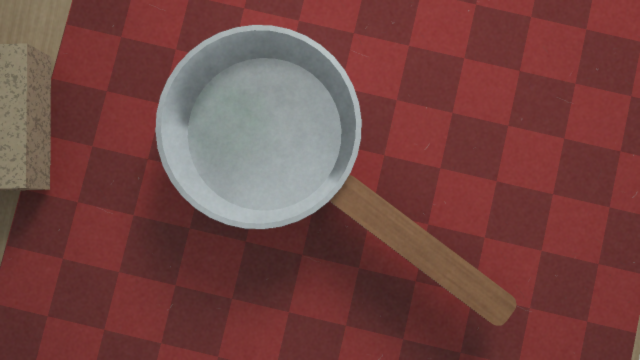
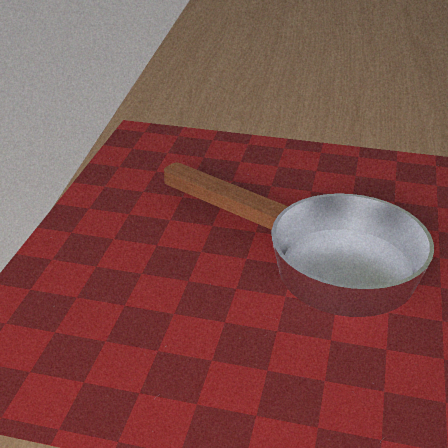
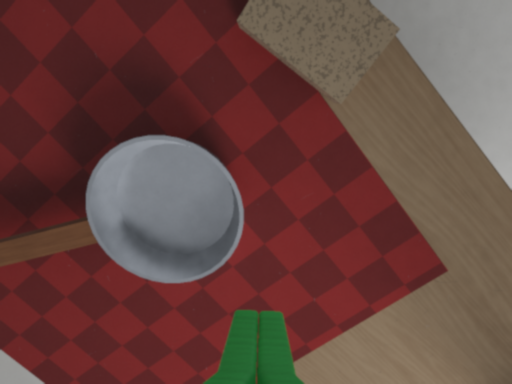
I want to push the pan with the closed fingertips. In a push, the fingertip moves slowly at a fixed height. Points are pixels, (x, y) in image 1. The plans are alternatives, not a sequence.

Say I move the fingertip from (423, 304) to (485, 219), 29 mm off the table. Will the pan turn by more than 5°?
Yes.

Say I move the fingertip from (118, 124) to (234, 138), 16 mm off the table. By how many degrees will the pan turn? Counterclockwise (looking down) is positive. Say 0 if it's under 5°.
0

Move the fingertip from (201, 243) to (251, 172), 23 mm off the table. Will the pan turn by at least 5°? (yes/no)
no

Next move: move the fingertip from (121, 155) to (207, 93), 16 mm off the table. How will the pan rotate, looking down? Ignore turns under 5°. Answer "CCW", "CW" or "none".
CW

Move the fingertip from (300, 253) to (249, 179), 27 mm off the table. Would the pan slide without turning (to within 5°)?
No.

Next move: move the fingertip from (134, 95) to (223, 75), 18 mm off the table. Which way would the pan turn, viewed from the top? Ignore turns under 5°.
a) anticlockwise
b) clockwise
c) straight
b

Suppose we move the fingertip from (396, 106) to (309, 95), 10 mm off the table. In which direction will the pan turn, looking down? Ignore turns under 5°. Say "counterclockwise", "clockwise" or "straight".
counterclockwise

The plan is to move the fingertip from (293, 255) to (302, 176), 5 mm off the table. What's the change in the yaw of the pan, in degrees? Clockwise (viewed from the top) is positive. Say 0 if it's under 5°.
-15

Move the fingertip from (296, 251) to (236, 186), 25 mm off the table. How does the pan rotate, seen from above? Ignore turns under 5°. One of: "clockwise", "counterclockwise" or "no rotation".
clockwise
